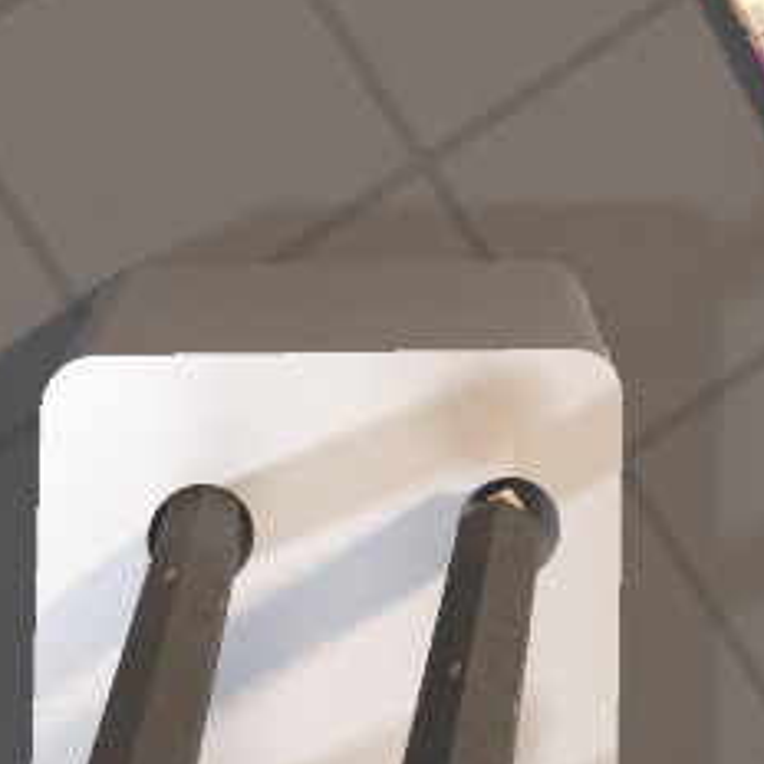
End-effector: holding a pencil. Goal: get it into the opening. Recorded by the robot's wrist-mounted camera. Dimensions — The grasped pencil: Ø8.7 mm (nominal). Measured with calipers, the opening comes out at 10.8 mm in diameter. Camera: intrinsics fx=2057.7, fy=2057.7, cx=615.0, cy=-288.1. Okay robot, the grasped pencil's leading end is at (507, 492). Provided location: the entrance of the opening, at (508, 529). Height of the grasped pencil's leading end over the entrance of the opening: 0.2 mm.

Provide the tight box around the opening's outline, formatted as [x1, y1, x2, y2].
[456, 477, 560, 582]

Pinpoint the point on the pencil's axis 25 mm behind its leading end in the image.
(491, 585)

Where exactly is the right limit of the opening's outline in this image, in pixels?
(559, 518)

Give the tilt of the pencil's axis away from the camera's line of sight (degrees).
19 degrees

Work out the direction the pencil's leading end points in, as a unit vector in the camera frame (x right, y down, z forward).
[0.01, 0.04, 1.00]

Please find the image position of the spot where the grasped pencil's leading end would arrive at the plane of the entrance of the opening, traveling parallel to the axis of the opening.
(507, 491)

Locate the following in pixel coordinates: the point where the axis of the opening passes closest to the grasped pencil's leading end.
(508, 530)

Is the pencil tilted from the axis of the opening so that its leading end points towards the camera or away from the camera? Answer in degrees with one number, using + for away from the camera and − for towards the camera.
1

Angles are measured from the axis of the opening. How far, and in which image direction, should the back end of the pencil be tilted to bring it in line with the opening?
7° to the right

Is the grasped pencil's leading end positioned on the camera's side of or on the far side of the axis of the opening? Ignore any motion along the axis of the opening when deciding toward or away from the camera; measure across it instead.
camera's side

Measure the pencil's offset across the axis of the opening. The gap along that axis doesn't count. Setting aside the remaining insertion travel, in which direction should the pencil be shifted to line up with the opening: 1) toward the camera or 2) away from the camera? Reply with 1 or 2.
2

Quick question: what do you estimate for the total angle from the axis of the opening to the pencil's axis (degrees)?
7 degrees
